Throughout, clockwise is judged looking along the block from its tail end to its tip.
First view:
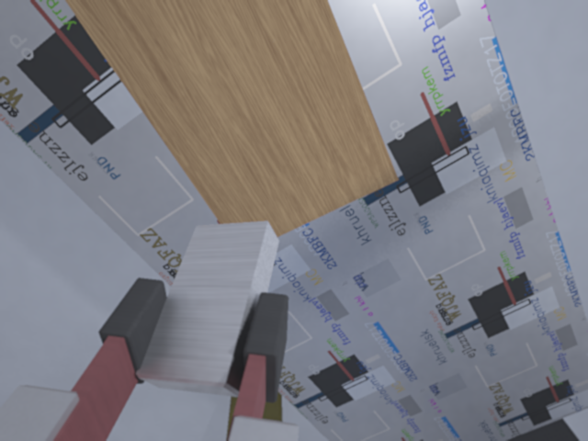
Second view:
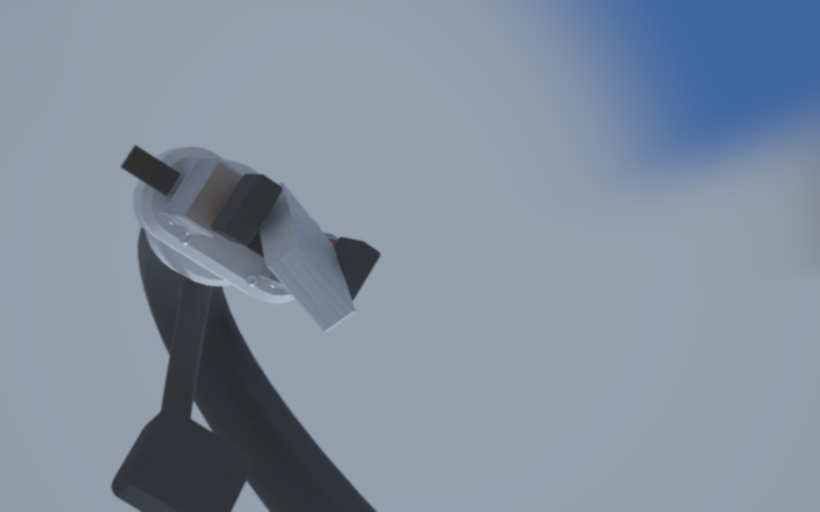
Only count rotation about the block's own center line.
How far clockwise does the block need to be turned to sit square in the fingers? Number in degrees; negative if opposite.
+18
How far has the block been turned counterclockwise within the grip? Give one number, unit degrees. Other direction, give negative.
+18
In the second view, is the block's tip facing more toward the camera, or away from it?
toward
